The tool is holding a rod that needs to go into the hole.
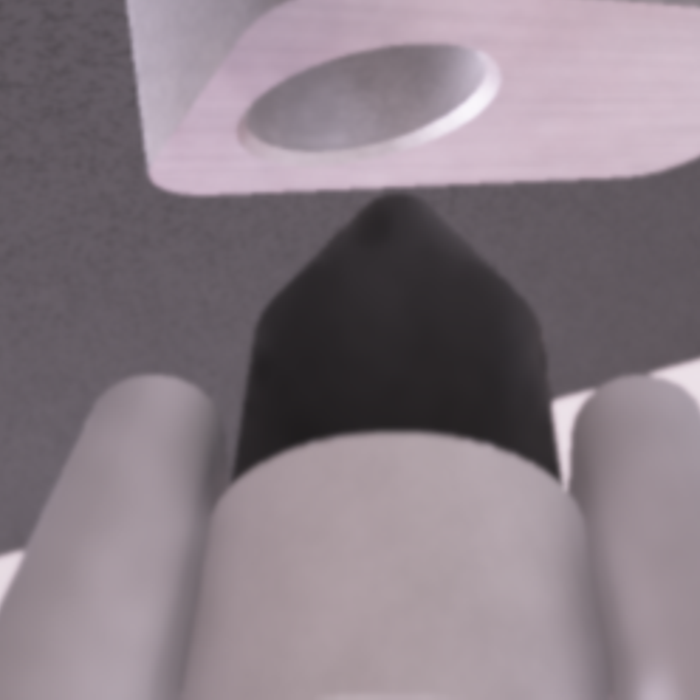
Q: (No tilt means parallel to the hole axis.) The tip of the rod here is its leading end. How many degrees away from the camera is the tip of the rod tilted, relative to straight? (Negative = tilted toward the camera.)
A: 28.6°

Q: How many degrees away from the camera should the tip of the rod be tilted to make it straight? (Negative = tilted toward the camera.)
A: -28.6°

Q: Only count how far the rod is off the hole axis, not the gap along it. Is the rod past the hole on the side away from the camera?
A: Yes

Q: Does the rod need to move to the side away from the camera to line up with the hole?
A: No

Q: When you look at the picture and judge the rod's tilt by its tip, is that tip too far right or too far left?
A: The tip is too far right.

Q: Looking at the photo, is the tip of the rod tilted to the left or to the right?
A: To the right.
